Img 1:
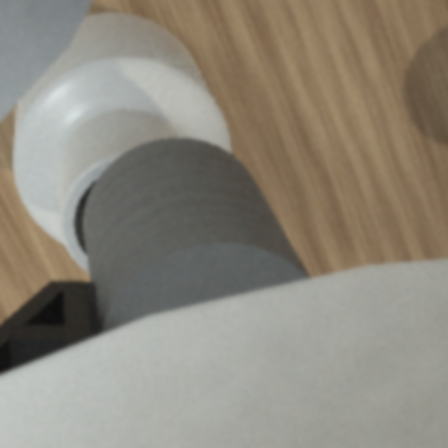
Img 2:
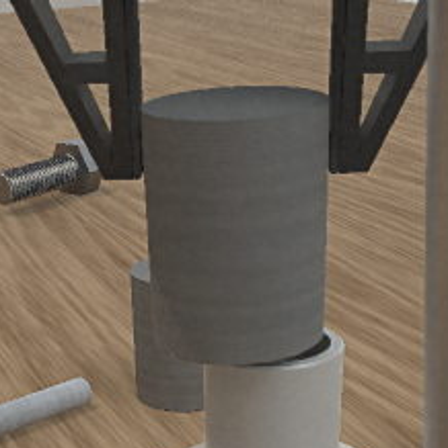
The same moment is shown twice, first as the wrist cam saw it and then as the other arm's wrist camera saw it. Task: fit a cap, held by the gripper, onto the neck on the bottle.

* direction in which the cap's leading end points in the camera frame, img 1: [-0.02, -0.34, 0.94]

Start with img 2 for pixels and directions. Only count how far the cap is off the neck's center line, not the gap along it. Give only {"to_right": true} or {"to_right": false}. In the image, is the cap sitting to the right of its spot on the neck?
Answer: {"to_right": false}
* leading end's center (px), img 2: (238, 334)

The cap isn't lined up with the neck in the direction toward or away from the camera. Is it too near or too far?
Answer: Too near

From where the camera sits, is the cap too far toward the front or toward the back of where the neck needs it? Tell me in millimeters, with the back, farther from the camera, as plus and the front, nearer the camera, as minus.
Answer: -1 mm
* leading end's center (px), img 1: (173, 221)
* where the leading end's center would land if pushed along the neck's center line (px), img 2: (238, 344)
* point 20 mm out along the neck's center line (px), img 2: (275, 193)
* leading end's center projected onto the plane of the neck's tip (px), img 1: (171, 216)
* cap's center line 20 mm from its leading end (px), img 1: (199, 298)
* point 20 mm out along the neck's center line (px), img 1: (150, 299)
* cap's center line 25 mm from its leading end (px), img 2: (235, 143)
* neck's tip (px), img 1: (134, 222)
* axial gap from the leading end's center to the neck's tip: 1 mm
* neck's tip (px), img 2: (273, 342)
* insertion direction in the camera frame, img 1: [0.00, -0.34, 0.94]
